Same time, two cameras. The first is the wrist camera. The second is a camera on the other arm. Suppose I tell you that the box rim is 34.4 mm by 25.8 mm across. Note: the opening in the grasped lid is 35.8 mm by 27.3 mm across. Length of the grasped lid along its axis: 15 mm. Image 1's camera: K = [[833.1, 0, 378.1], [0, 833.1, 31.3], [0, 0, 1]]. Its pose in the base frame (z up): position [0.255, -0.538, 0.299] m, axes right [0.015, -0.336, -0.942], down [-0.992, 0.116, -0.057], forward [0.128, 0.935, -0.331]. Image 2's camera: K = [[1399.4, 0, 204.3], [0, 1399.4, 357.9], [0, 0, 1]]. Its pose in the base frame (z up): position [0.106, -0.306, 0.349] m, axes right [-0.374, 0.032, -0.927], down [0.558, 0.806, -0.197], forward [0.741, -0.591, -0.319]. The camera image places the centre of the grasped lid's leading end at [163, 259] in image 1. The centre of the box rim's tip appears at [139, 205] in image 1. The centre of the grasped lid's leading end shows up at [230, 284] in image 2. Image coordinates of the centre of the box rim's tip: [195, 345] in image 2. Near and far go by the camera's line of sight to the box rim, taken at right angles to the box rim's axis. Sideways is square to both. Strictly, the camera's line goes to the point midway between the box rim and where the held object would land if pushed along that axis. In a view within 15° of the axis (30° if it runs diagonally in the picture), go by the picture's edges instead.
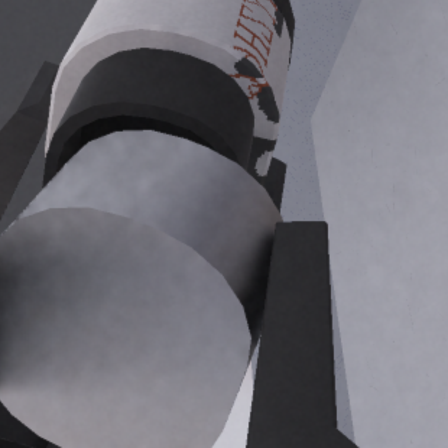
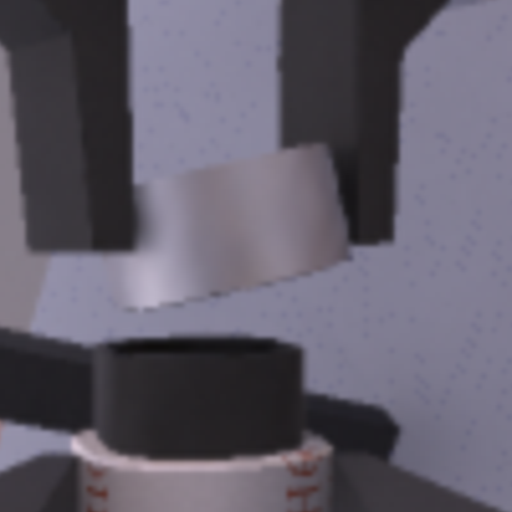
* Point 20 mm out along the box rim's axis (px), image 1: [98, 326]
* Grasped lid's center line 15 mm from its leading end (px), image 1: [109, 347]
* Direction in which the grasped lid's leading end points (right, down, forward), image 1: [0.17, -0.42, 0.89]
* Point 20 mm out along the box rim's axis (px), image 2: [191, 196]
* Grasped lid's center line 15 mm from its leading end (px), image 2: [205, 175]
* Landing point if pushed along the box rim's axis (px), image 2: [231, 344]
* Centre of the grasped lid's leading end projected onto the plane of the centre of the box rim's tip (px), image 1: [175, 215]
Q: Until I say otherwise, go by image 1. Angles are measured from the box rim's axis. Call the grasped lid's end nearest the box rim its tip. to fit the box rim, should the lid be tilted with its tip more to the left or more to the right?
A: left
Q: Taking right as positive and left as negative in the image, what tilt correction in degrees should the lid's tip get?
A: -11.7°
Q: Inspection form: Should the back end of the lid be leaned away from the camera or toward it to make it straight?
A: The back end should be leaned 1.9° away from the camera.
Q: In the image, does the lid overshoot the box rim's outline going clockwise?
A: Yes.
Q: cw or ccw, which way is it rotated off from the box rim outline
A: cw
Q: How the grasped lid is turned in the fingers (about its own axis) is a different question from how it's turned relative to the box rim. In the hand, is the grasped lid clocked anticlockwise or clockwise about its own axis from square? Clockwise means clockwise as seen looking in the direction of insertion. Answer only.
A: Clockwise
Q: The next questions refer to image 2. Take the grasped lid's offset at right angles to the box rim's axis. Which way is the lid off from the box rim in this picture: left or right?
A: right
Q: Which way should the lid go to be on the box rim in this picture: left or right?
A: left
